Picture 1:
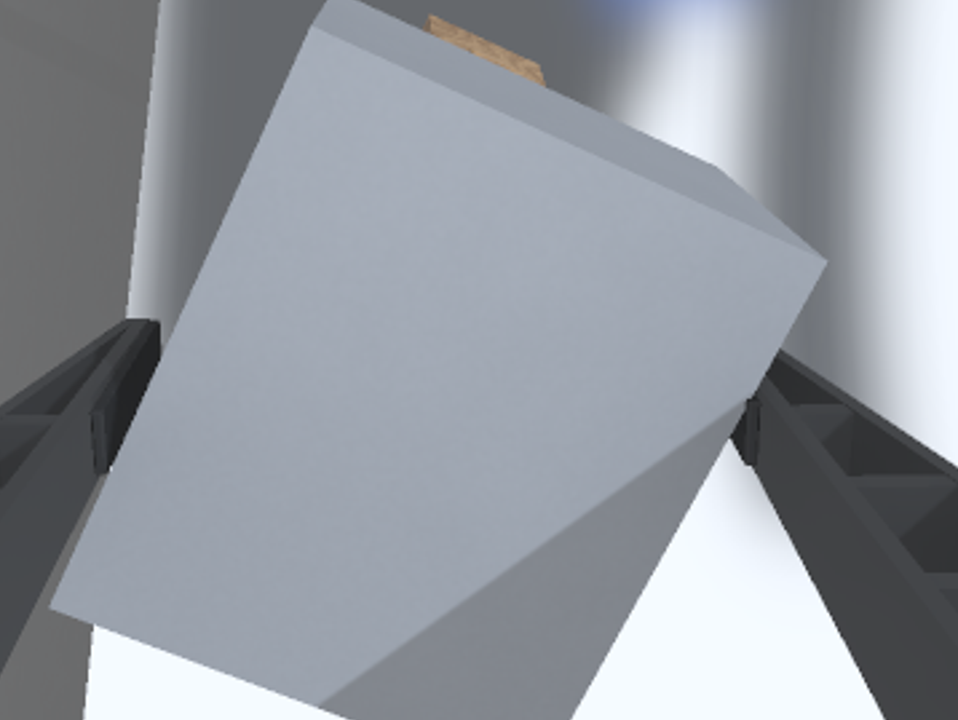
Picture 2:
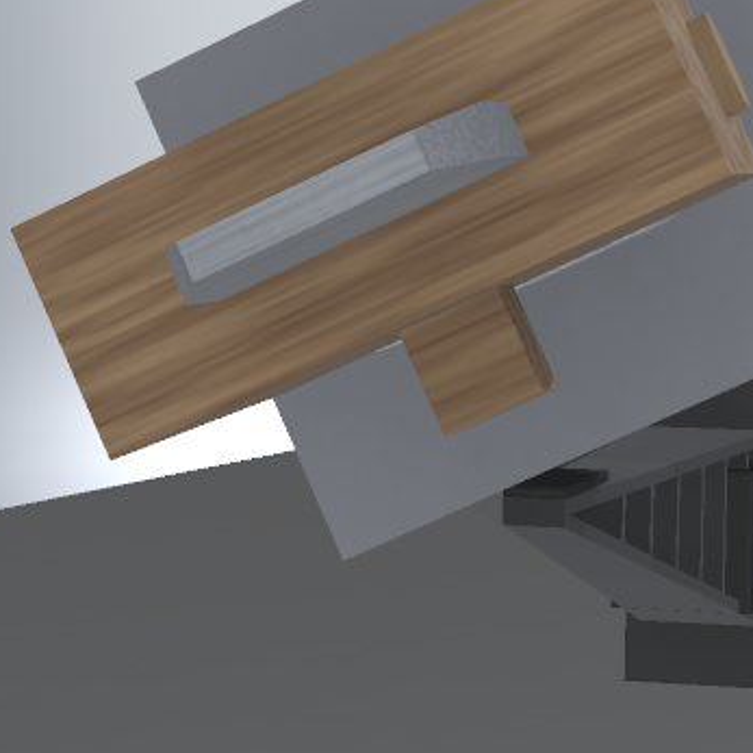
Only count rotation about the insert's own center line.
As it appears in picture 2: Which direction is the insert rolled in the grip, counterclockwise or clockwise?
Counterclockwise
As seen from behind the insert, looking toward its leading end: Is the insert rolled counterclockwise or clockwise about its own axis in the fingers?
Clockwise
